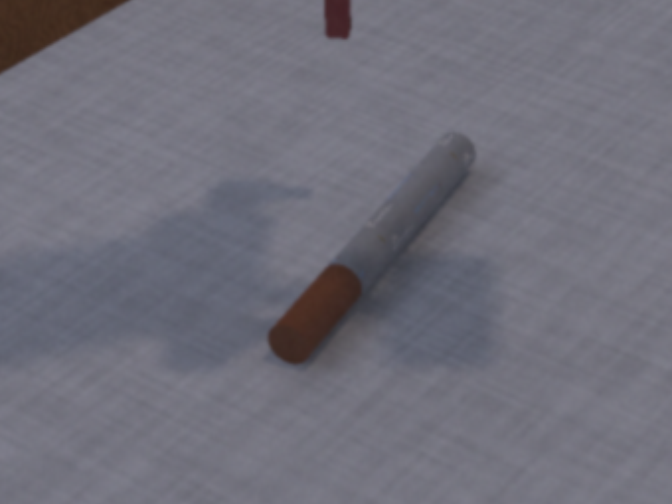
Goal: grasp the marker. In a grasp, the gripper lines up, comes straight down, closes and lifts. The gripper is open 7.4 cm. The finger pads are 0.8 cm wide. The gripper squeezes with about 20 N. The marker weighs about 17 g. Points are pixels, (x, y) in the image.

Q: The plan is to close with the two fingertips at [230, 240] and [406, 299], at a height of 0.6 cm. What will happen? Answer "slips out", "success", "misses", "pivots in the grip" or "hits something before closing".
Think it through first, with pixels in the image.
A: Way in: clear.
The fingers overlap it by 1.0 cm from their tips.
Width at the pads: 1.6 cm
Once gripped, the pads press on it head-on.
Weight: about 17 g
Center of mass: [378, 240], 2.5 cm horizontally from the middle of where it's gripped
The pads can hold that.
Answer: success
